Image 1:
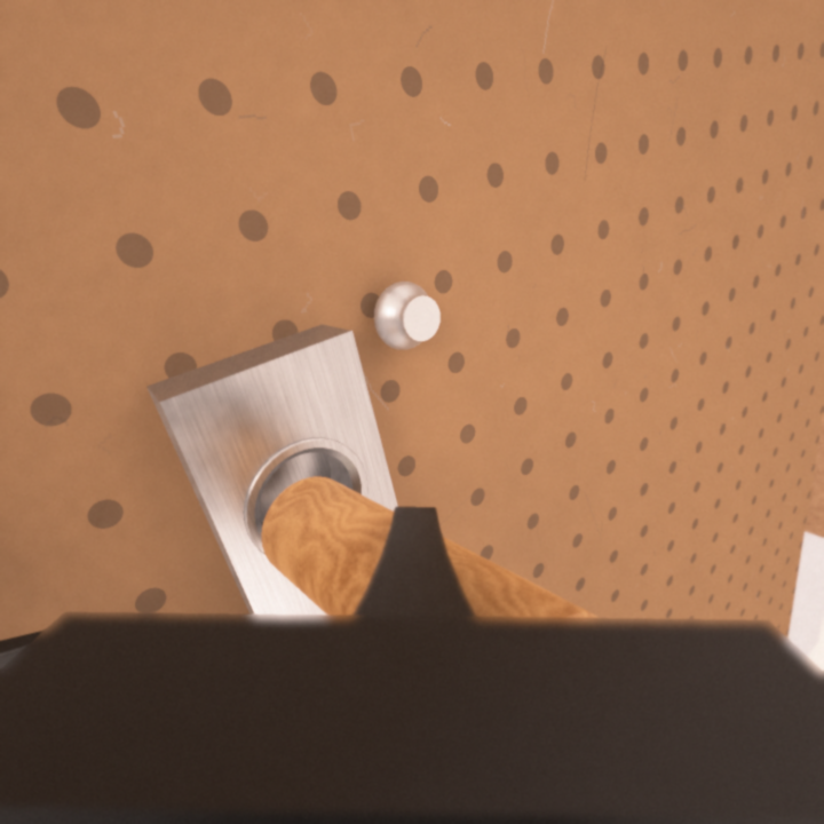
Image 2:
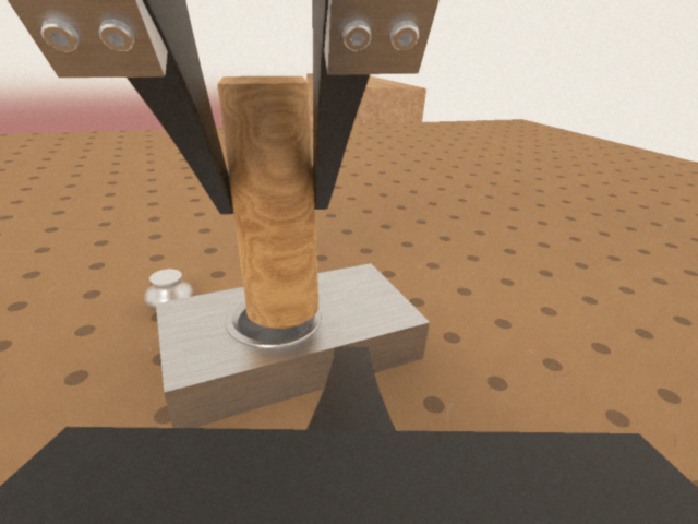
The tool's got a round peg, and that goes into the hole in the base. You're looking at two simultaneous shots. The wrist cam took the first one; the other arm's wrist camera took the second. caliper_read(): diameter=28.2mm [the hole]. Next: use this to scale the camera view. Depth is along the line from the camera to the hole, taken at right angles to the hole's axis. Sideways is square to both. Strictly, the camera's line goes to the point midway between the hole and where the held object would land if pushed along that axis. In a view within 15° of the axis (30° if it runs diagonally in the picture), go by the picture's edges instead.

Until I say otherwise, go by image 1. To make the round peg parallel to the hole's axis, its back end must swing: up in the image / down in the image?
down
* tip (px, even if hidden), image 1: [305, 523]
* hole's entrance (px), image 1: [311, 502]
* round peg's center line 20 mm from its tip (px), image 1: [345, 550]
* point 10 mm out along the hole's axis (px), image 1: [327, 516]
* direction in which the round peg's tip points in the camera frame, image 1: [-0.64, -0.17, 0.75]
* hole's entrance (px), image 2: [274, 314]
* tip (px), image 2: [283, 311]
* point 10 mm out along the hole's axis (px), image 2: [273, 293]
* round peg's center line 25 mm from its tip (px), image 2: [278, 251]
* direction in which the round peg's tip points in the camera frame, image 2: [0.01, 0.91, 0.41]
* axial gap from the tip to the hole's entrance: 3.7 mm
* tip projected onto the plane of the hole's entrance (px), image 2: [284, 319]
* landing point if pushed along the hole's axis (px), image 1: [300, 517]

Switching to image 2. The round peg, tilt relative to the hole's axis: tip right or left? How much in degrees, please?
3° right

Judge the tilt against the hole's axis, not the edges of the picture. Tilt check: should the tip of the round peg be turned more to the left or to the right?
left
